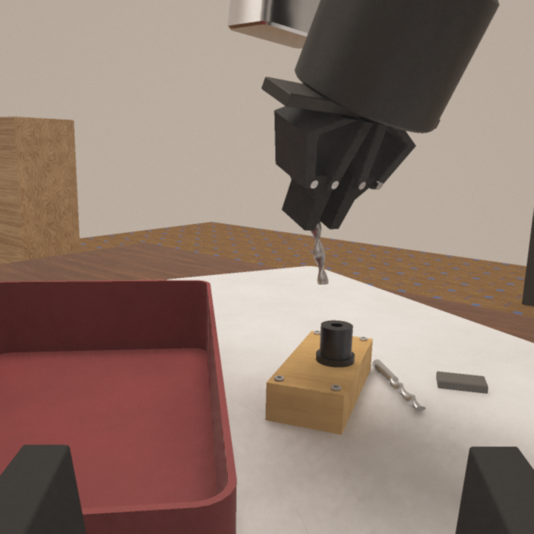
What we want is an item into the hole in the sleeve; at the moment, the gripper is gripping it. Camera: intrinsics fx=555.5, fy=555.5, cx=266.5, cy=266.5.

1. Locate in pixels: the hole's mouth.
[336, 325]
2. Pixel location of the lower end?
[323, 283]
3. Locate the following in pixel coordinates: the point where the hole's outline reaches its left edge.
[330, 324]
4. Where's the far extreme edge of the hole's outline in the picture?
[336, 323]
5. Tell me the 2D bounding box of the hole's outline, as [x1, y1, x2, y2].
[330, 323, 343, 327]
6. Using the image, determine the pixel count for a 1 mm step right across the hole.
1.7
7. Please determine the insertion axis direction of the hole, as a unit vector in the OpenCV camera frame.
[-0.02, 0.98, 0.21]
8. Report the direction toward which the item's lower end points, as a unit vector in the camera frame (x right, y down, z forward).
[0.16, 0.92, 0.35]
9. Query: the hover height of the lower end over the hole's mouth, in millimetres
24
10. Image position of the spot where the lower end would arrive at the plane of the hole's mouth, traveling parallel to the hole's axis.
[321, 323]
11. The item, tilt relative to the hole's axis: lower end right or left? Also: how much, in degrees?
9° right
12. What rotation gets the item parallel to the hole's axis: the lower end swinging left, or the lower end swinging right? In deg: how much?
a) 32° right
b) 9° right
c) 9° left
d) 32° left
c
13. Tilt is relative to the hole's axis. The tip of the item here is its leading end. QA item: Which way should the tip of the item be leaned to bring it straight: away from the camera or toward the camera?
The tip should be leaned 10° toward the camera.
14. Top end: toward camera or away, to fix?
away
